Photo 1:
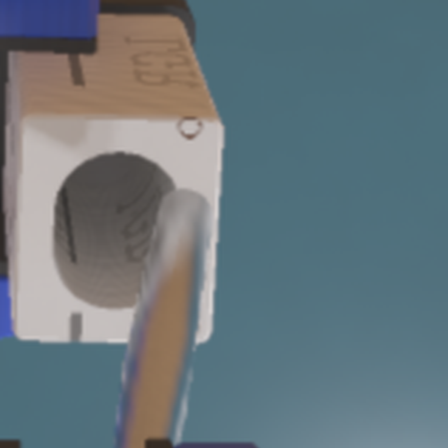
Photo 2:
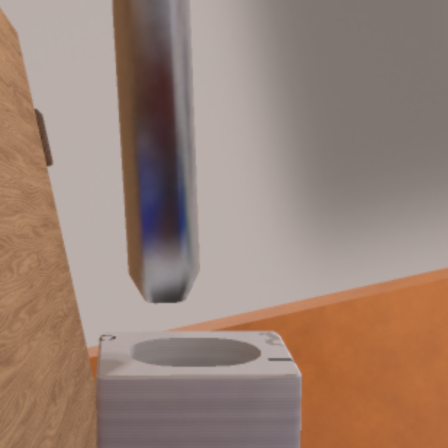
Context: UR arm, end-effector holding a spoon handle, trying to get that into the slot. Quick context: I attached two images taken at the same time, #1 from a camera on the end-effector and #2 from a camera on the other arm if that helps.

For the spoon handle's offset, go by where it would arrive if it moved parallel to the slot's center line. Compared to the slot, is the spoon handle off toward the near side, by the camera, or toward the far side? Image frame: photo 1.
Toward the near side, 1.7 mm.
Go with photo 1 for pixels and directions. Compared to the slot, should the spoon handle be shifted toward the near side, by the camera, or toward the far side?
Toward the far side, 1.7 mm.
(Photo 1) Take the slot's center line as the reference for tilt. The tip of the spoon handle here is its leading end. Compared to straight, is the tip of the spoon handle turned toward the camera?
No
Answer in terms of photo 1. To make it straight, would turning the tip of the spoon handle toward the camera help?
Yes
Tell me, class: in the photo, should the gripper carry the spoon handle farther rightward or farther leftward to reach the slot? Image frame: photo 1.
It should carry it farther leftward.
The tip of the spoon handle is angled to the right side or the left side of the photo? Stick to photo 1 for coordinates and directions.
It is angled to the right side.
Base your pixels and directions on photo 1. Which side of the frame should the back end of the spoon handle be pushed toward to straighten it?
Right
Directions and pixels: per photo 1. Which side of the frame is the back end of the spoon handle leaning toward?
Left
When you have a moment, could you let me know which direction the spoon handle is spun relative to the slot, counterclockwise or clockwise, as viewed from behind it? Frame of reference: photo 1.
Clockwise
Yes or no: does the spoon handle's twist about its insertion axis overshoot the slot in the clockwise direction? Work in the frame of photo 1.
Yes
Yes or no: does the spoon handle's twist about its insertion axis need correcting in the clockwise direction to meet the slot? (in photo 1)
No
